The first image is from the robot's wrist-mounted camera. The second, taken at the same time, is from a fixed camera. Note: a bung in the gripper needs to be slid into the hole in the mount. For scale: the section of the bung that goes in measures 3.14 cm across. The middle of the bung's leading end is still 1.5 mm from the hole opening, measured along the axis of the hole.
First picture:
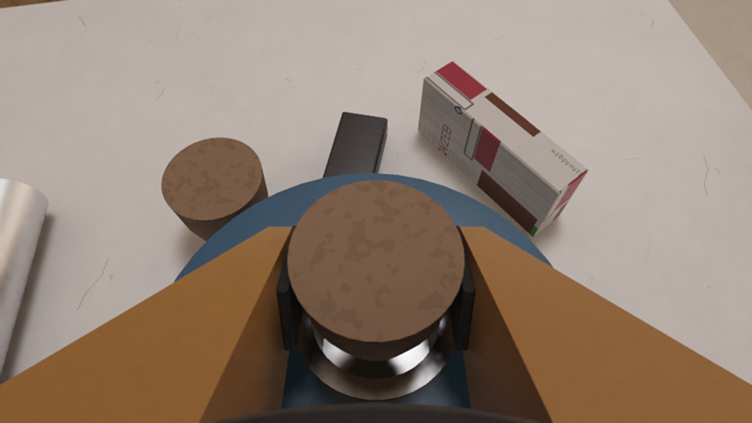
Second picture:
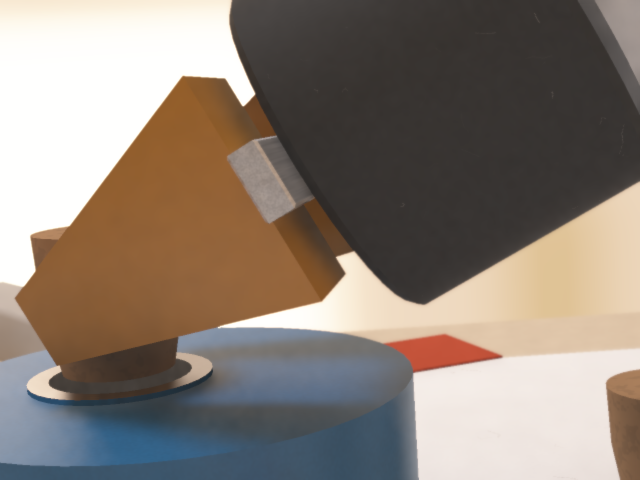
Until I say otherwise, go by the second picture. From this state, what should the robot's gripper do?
It's lined up and straight, so guide it straight in.
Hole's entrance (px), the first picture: (375, 311)
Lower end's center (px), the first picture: (375, 308)
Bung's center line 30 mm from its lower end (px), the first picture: (375, 257)
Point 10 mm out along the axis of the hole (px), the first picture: (375, 297)
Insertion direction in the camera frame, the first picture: [0.00, 0.50, 0.87]
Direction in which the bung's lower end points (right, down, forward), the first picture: [0.00, 0.50, 0.87]
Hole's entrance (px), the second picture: (121, 373)
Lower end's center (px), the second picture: (119, 367)
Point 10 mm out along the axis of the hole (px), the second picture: (117, 330)
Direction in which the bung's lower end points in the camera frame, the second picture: [0.06, 0.99, 0.13]
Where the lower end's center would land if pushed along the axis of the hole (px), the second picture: (120, 373)
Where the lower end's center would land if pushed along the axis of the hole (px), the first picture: (375, 310)

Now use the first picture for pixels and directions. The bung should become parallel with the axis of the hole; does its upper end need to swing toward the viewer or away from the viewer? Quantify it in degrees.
0.0 degrees
